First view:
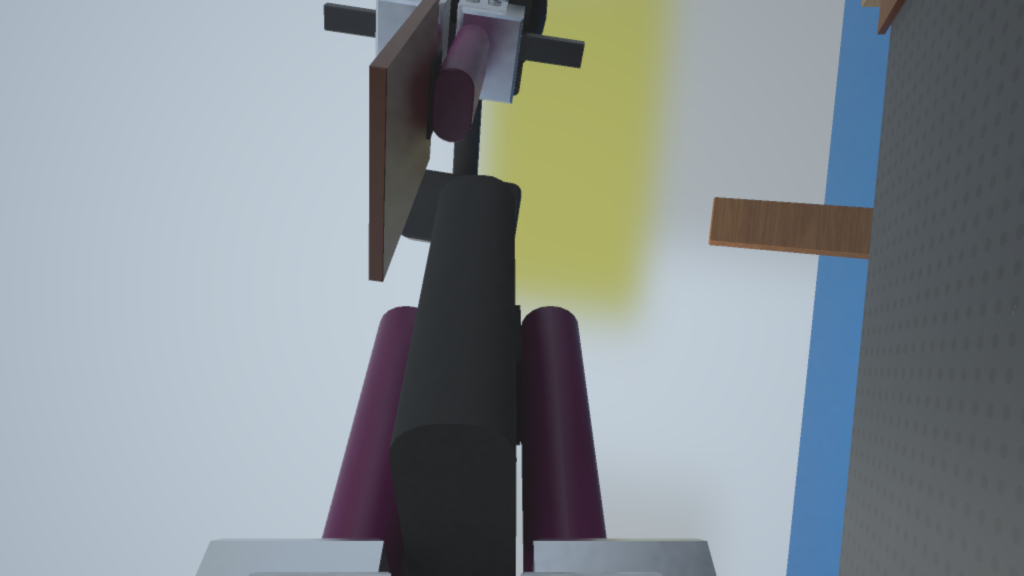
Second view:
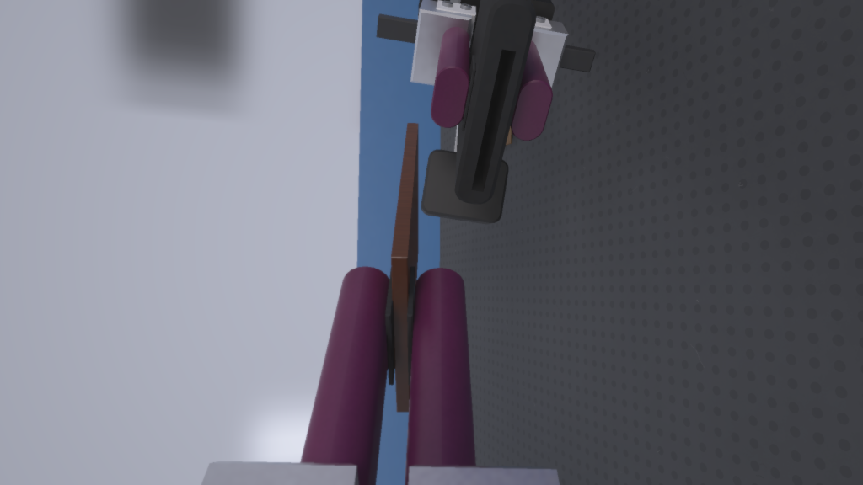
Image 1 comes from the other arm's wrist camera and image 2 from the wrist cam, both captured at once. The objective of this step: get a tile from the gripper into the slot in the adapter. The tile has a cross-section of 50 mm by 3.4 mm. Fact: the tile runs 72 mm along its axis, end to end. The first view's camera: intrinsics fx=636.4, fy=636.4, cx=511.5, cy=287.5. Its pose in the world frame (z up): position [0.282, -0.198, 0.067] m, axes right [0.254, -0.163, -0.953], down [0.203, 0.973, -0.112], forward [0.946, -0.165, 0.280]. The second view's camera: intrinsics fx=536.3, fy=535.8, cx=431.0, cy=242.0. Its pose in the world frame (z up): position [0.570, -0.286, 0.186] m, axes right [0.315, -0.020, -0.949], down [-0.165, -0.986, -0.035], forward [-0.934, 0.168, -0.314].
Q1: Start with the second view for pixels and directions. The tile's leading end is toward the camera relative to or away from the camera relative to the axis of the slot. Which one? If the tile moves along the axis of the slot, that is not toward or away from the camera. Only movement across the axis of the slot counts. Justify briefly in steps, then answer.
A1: Leading end at x=413, y=191, slot at x=491, y=126
Gap along the axis ≈ 12.0 mm
Pushed straight in, it lands at x=416, y=175
Its miss has a component of 53.1 px away from the camera
Scale that way ≈ 2.61 px/mm
Offset = 53.1 / 2.61 = 20.3 mm
So: away

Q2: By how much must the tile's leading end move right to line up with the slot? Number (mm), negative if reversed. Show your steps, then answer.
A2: Leading end at x=413, y=191, slot at x=491, y=126
Gap along the axis ≈ 12.0 mm
Pushed straight in, it lands at x=416, y=175
Its miss has a component of 72.4 px left
Scale that way ≈ 2.85 px/mm
Offset = 72.4 / 2.85 = 25.4 mm
So: 25.4

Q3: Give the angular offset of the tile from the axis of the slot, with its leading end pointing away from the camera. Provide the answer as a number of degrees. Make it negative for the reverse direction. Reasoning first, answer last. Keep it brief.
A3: If it were straight, the tile would be seen about 30° from end-on
It's seen about 29° from end-on
Its back end leans 30 - 29 = 1° toward the camera, so its leading end points away from the camera
So: 1

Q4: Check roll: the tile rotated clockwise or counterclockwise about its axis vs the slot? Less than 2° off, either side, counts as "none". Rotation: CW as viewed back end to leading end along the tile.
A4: counterclockwise

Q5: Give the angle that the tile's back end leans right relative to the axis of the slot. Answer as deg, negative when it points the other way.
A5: 3

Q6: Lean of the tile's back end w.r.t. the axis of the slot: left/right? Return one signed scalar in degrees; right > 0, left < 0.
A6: 3

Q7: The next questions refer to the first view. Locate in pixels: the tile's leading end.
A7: x=376, y=185

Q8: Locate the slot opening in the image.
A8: x=485, y=306

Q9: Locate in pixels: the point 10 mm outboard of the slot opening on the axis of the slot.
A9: x=487, y=279

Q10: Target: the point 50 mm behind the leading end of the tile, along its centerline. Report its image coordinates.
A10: x=416, y=106

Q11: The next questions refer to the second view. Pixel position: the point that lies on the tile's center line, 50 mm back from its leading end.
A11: x=406, y=283

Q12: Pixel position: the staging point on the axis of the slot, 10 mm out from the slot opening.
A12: x=492, y=138

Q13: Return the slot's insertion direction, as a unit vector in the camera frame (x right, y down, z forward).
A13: [0.06, -0.58, 0.82]

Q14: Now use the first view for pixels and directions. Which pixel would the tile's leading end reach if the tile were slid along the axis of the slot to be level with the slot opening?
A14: x=366, y=213
